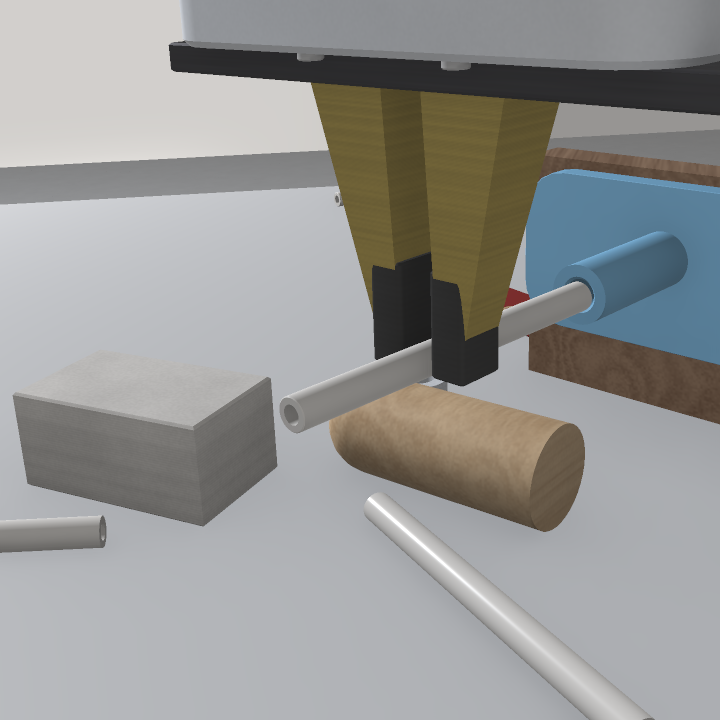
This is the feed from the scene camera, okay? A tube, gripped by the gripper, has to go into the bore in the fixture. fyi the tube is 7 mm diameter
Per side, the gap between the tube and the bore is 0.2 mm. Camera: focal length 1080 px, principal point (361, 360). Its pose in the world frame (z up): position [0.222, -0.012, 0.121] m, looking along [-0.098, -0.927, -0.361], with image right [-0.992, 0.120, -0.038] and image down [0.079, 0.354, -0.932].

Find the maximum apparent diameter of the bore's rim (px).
32 px
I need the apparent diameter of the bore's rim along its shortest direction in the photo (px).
26 px
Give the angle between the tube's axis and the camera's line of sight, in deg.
38°
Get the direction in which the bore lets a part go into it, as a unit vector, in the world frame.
[-0.78, -0.63, 0.00]
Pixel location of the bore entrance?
(578, 294)
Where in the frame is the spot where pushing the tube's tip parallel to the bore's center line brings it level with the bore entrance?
(583, 294)
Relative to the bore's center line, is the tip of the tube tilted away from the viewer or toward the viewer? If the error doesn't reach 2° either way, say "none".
none
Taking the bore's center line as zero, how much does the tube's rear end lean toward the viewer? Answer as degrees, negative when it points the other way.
-1
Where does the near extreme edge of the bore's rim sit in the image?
(590, 289)
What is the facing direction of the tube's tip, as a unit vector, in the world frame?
[-0.79, -0.61, 0.00]
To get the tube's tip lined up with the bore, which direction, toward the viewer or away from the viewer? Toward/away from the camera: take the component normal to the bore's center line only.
Away
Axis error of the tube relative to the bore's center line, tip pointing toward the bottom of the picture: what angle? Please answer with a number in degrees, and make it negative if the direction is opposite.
1
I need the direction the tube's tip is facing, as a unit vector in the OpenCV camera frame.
[0.71, -0.28, 0.64]
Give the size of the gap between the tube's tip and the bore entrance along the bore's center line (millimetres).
2 mm
